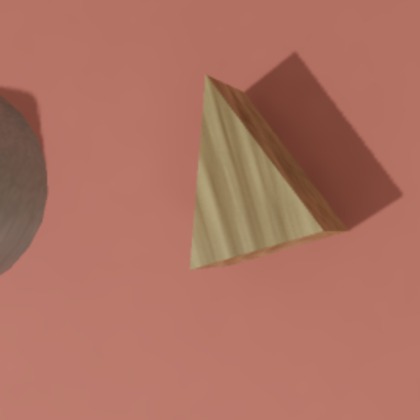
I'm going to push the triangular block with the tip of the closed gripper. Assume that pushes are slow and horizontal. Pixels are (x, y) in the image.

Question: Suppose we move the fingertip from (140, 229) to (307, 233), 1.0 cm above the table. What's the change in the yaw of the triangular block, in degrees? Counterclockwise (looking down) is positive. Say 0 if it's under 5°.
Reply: 68
